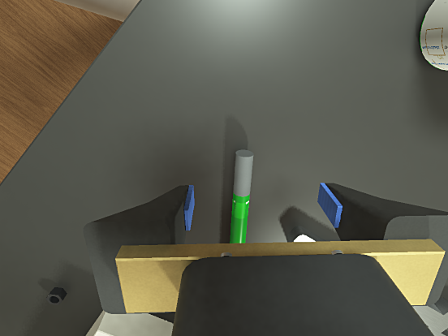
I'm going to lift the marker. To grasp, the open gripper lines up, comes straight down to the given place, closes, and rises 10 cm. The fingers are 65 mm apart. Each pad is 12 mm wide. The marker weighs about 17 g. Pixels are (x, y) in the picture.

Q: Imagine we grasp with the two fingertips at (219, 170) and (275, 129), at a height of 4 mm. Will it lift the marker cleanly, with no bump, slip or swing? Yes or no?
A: No
